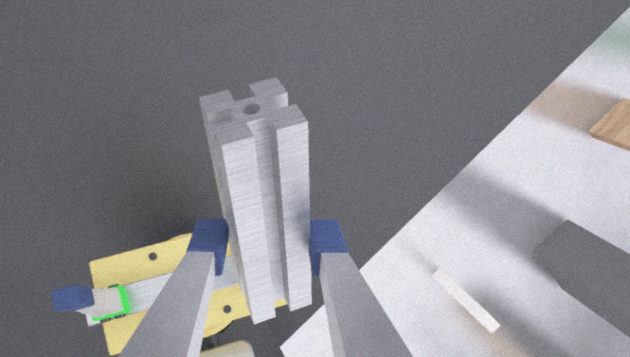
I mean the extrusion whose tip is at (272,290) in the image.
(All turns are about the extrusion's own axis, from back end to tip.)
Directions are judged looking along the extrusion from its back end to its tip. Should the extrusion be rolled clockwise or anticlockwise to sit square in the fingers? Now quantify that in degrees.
Clockwise, 20.0°

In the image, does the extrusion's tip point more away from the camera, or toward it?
Away
